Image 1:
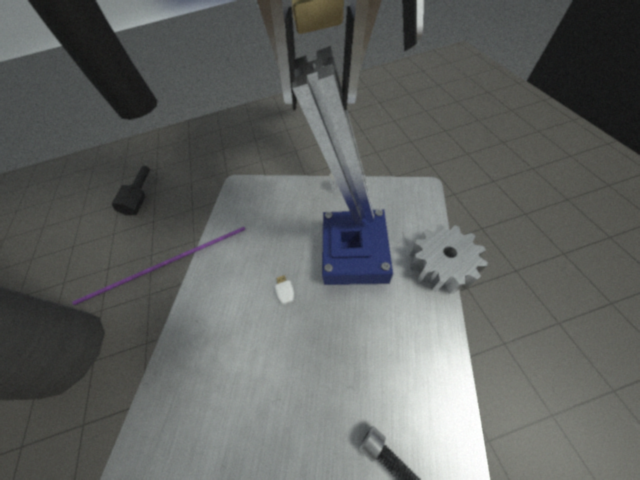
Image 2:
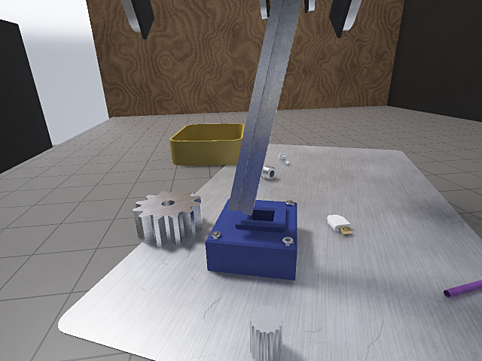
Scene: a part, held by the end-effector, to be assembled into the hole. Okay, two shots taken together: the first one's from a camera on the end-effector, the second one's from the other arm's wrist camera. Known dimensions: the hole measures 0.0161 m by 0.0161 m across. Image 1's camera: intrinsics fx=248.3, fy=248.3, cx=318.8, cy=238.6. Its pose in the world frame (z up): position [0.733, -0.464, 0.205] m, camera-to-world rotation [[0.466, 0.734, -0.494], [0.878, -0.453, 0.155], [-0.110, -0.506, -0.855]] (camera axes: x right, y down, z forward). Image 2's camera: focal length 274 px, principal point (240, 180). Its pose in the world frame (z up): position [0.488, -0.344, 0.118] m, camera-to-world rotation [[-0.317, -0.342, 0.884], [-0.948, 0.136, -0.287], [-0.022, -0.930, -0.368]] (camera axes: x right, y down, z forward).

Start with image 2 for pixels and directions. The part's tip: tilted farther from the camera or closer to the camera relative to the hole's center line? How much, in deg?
Closer, 9 degrees

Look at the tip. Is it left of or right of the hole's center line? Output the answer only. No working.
Left

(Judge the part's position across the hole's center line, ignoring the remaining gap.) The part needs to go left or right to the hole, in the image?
Right

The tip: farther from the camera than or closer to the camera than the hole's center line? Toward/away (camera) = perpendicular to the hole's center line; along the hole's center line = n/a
Closer

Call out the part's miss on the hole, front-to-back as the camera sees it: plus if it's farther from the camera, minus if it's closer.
-13.5 mm

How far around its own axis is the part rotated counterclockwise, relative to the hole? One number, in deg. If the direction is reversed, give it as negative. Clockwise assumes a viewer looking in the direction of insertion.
+2

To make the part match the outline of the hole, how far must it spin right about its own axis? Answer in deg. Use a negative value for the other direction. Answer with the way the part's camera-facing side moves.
-2

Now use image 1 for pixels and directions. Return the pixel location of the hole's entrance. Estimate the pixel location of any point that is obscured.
(350, 238)

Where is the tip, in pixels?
(364, 214)

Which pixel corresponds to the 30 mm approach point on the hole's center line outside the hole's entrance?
(350, 217)

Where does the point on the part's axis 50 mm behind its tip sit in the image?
(352, 182)

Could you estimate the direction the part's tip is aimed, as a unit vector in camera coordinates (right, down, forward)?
[0.31, 0.33, 0.89]

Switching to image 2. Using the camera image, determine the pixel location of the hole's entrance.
(262, 213)

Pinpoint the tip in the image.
(241, 208)

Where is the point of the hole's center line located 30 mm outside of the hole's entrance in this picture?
(262, 173)

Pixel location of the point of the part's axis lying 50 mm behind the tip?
(258, 130)

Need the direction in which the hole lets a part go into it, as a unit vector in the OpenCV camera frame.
[0.02, 0.93, 0.37]

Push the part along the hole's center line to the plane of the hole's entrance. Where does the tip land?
(241, 223)

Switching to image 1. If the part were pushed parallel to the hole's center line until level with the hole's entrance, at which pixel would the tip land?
(363, 222)
